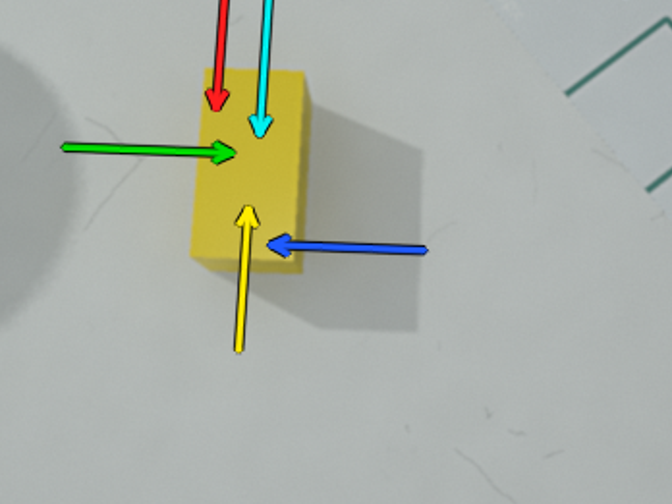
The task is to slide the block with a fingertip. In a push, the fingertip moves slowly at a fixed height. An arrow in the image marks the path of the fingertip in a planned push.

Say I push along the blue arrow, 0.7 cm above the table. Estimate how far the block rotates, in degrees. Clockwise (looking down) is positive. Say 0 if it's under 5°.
25
